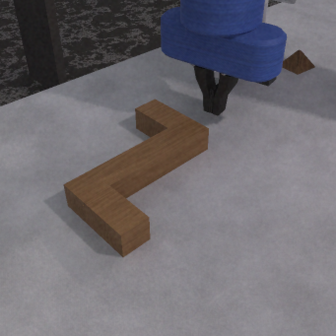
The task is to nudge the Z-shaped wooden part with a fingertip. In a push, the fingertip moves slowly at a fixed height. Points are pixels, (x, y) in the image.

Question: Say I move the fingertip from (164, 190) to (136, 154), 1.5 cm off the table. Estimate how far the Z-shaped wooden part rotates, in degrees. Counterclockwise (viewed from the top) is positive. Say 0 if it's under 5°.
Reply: 0
